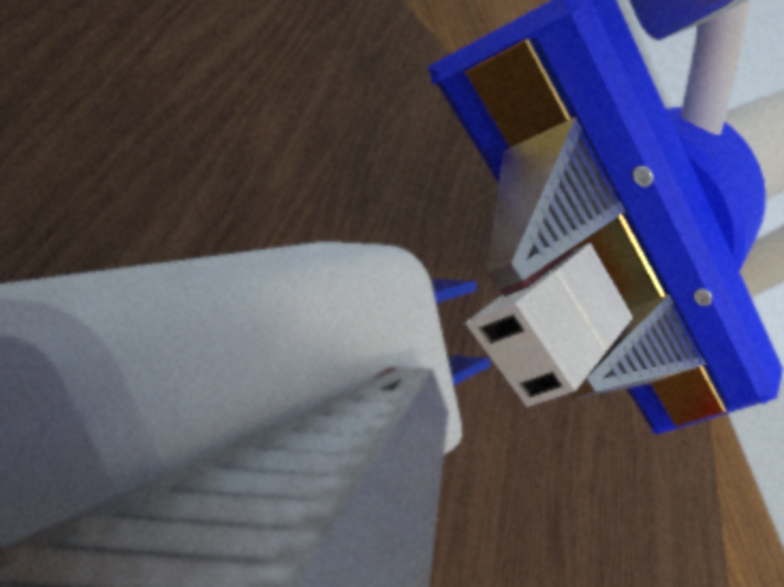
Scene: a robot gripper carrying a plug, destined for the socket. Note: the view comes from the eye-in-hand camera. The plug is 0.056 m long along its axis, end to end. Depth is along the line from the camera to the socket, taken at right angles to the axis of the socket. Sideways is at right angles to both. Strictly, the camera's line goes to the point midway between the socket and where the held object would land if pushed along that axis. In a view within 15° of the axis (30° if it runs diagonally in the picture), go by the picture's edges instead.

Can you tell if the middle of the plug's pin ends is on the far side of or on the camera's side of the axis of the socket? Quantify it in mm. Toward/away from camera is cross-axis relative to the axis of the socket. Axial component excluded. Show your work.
Tip at (466, 323), socket at (521, 358)
Gap along the axis ≈ 12.1 mm
Pushed straight in, it lands at (502, 295)
Its miss has a component of 32.0 px towards the camera
Scale that way ≈ 4.29 px/mm
Offset = 32.0 / 4.29 = 7.5 mm
Answer: camera's side, 7.5 mm

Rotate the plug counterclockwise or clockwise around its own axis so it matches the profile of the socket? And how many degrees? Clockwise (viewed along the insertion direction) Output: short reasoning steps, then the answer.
Across its tip, its midline runs from (457, 279) to (474, 364)
Matched to the socket, that would run from (442, 282) to (488, 362)
So it's rolled about 22° clockwise
Answer: counterclockwise, 22 deg

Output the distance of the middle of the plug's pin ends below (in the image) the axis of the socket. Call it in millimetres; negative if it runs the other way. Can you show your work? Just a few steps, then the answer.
Tip at (466, 323), socket at (521, 358)
Gap along the axis ≈ 12.1 mm
Pushed straight in, it lands at (502, 295)
Its miss has a component of 59.8 px up in the image
Scale that way ≈ 5.87 px/mm
Offset = 59.8 / 5.87 = 10.2 mm
Answer: -10.2

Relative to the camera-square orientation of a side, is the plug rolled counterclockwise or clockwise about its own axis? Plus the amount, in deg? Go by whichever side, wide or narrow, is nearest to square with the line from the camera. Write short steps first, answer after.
Across its tip, its midline runs from (457, 279) to (474, 364)
Square to the camera, that would run from (442, 281) to (488, 362)
So it's rolled about 22° clockwise
Answer: clockwise, 22 deg
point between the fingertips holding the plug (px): (326, 383)
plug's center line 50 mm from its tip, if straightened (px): (185, 534)
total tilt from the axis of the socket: 11 deg
